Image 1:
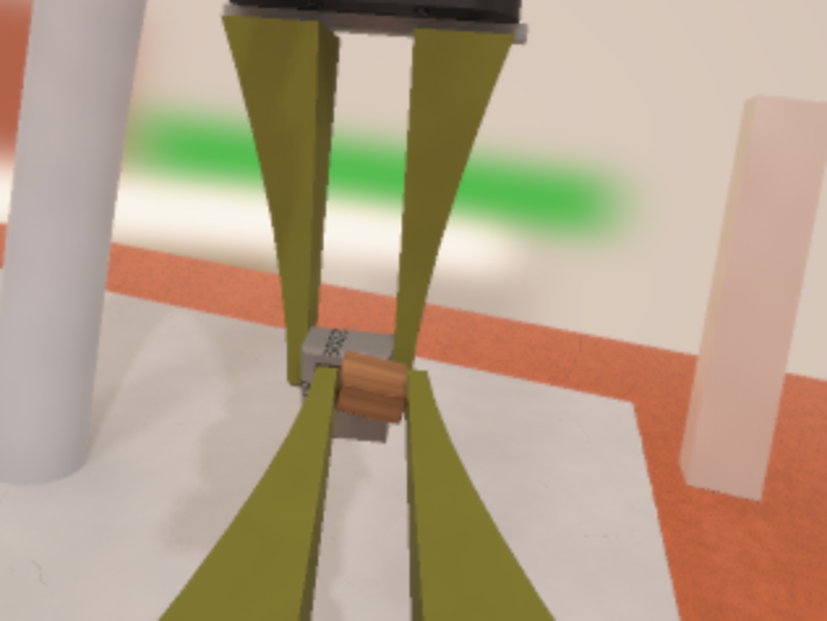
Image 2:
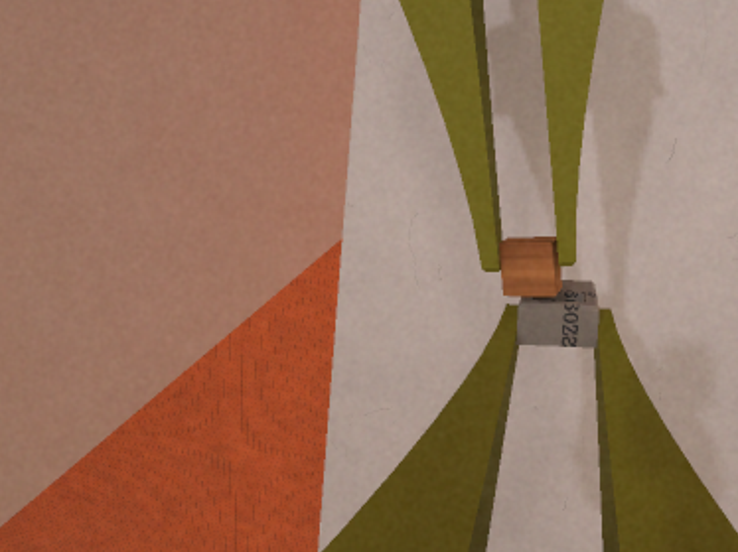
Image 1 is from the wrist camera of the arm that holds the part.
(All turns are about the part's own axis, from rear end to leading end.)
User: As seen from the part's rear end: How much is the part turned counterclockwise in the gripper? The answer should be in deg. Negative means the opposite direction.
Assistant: -14
